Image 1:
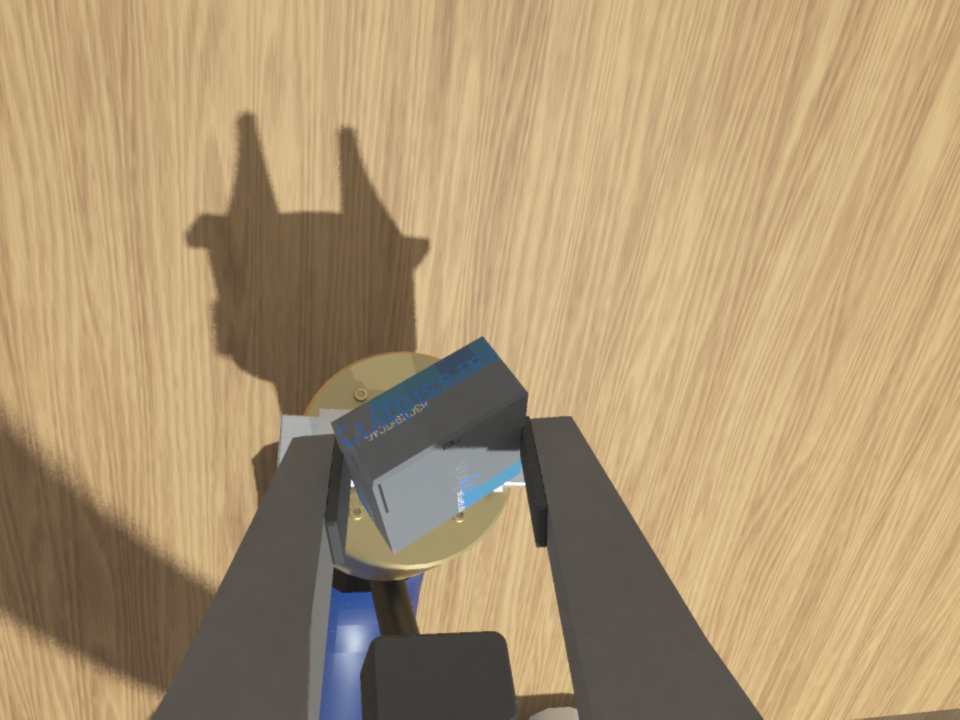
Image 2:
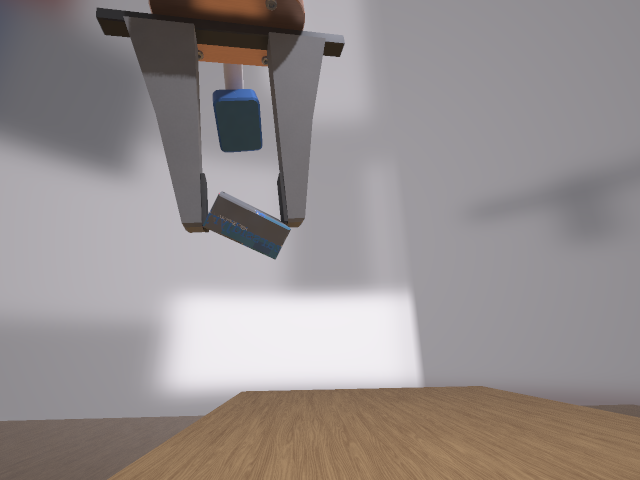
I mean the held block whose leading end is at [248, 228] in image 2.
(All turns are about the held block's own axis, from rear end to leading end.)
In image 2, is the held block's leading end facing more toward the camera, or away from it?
Toward
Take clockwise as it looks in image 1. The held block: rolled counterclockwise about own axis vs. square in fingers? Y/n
Yes
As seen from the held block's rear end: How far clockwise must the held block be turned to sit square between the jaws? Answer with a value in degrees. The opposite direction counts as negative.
29
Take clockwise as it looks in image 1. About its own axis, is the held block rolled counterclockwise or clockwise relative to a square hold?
Counterclockwise
